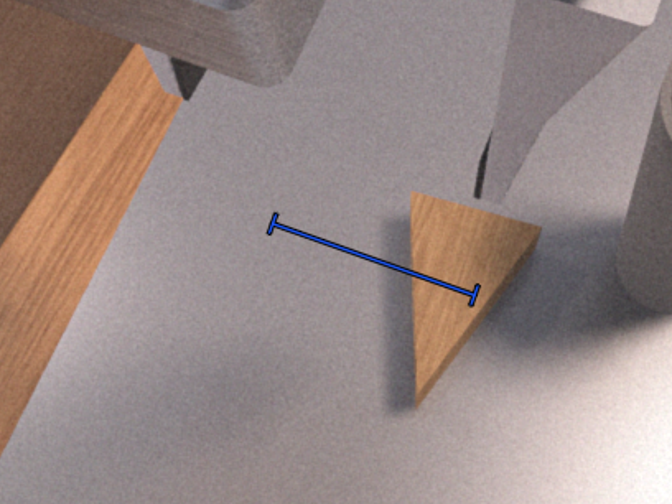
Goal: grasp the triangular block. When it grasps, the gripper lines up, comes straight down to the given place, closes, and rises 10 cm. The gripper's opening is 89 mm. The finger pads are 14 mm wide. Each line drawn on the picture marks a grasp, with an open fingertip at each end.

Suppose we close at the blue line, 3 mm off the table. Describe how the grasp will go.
A finger hits the triangular block on the way in.
